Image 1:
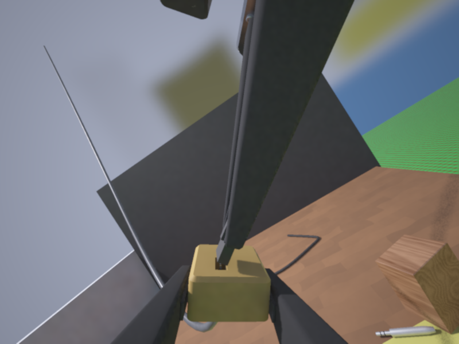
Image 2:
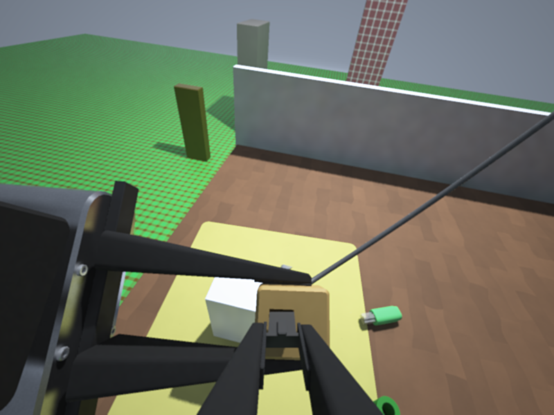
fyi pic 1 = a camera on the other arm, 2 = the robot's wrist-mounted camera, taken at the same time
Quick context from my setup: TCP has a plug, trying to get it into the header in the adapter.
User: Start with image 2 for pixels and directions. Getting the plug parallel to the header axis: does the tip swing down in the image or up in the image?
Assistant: down
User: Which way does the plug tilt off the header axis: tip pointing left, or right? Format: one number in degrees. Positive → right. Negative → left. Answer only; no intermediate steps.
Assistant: 1.9
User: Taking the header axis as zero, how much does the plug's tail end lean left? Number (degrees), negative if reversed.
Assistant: 1.9
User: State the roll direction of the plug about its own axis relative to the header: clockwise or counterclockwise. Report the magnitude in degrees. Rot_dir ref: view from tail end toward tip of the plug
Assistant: 2.8° counterclockwise
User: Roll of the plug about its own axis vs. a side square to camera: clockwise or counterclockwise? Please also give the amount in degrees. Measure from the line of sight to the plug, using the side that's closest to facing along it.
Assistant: 0.6° clockwise
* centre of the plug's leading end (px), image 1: (221,258)
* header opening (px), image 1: (220,263)
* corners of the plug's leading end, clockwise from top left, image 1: (215,250), (224,254), (227,266), (217,262)
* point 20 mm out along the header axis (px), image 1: (223,216)
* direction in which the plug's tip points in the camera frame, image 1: [-0.39, 0.92, 0.00]
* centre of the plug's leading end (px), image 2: (281,316)
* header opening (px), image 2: (281,314)
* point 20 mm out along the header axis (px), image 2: (283,327)
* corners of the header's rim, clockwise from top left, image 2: (269,308), (294,309), (293,321), (268,320)
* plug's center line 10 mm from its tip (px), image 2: (282,330)
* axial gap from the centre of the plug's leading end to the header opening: 2 mm
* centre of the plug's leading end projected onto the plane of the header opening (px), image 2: (281,314)
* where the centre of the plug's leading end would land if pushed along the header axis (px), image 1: (220,263)
